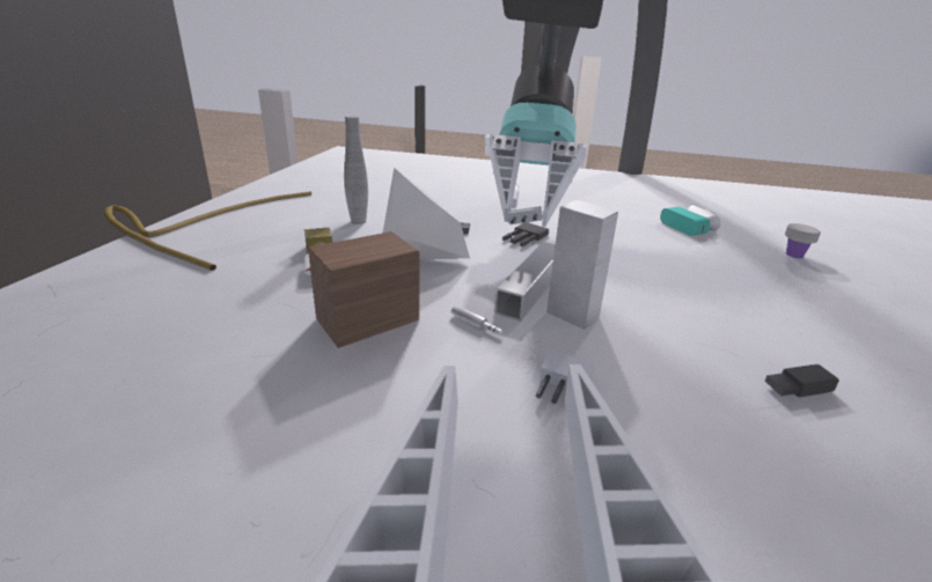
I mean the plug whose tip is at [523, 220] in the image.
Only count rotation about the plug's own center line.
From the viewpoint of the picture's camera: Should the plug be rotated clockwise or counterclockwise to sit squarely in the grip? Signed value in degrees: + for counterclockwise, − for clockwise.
-14.5
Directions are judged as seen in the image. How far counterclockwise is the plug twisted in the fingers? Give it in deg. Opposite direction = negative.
14.5
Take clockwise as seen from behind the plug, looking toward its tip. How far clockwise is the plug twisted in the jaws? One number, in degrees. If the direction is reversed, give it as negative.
14.5
